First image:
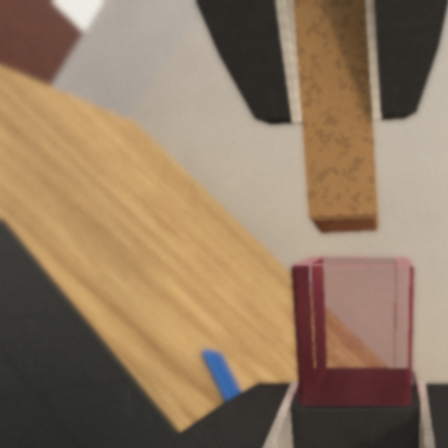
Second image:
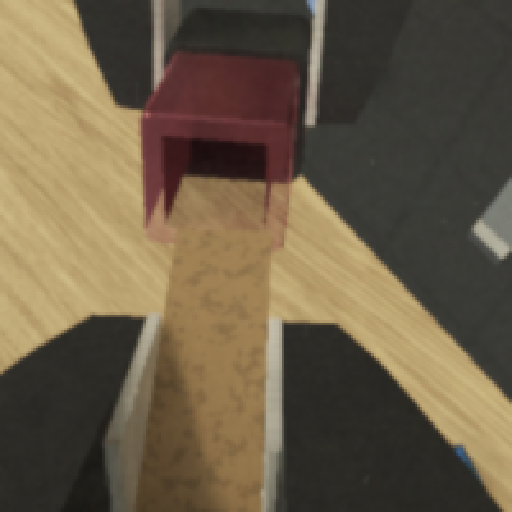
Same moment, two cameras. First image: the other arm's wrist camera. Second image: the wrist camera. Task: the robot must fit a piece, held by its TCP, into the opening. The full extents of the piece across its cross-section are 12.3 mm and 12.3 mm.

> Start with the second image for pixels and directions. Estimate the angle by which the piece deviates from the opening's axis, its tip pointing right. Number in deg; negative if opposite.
-6
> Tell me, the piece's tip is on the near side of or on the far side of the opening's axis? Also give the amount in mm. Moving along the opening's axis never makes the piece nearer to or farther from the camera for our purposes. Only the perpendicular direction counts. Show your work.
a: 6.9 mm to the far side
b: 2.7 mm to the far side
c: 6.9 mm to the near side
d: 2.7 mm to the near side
The second image: tip at (225, 258), opening at (214, 187)
The first image: tip at (346, 226), opening at (356, 260)
Let g be the gap along the axis, d the offset away from the second image's camera, and s the offset to the right in the second image
s ≈ 3.9 mm
In the second image it looks 8.8 mm out along the axis: 0.49 g + 0.87 d - 0.03 s = 8.8
In the first image it looks 6.5 mm out along the axis: 1.0 g + 0.08 d + 0.02 s = 6.5
Solving: g = 5.9 mm, d = 6.9 mm
So: a
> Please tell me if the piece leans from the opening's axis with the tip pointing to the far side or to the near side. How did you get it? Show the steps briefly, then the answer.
If it were straight, the piece would be seen about 34° from end-on
It's seen about 47° from end-on
Its rear end leans 47 - 34 = 13° to the far side, so its tip points to the near side
So: Near side
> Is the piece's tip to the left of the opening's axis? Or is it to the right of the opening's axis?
Right
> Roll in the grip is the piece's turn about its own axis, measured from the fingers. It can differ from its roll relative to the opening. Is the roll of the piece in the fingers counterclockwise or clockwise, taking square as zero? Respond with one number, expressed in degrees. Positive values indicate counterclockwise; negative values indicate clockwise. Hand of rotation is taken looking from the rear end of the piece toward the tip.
0
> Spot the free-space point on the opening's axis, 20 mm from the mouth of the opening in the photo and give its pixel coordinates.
(190, 269)
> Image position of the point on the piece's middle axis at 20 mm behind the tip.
(214, 381)
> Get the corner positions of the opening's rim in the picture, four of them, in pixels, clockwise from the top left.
(161, 135), (268, 144), (263, 235), (165, 226)
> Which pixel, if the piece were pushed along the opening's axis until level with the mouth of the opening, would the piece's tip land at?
(230, 236)
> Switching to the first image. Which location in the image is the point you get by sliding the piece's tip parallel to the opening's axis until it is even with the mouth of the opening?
(347, 257)
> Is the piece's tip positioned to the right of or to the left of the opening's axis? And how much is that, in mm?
1.7 mm left
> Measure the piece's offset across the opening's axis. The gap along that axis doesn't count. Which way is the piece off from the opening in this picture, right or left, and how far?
Left, 1.7 mm
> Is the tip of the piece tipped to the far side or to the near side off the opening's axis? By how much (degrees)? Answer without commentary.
13° to the near side
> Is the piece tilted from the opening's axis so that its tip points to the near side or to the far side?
Near side
